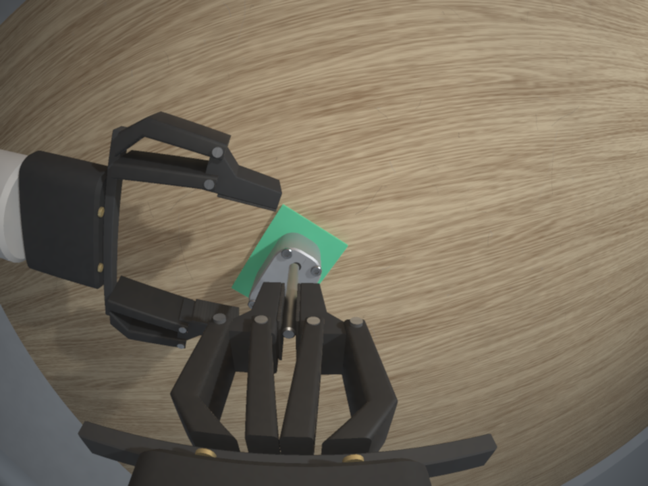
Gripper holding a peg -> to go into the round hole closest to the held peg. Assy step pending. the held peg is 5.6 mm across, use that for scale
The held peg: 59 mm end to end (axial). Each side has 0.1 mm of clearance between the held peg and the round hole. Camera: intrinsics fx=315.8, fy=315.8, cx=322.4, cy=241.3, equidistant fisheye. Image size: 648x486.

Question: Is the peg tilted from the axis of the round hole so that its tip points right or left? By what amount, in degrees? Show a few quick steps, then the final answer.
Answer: Tip at (293, 267)
50 mm back along its center line: (289, 321)
If it were straight, that would be at (287, 319)
The difference has a component of 2.3 px right
At about 2.47 px/mm, that's 2.3 / 2.47 = 0.9 mm
Its back end leans asin(0.9 / 50) = 1° that way, so its tip points left
Answer: 1° left

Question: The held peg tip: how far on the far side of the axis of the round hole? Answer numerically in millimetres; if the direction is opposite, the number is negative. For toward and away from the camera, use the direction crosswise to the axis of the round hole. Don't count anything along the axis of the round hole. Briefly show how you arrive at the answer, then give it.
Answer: Tip at (293, 267), round hole at (296, 266)
Gap along the axis ≈ 11.8 mm
Pushed straight in, it lands at (295, 258)
Its miss has a component of 7.7 px closer to the camera
Scale that way ≈ 1.56 px/mm
Offset = 7.7 / 1.56 = 4.9 mm
Answer: -4.9

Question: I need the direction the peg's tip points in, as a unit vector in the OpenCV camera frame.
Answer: [-0.05, -0.37, 0.93]

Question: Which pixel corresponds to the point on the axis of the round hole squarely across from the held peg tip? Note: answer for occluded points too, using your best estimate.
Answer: (295, 275)
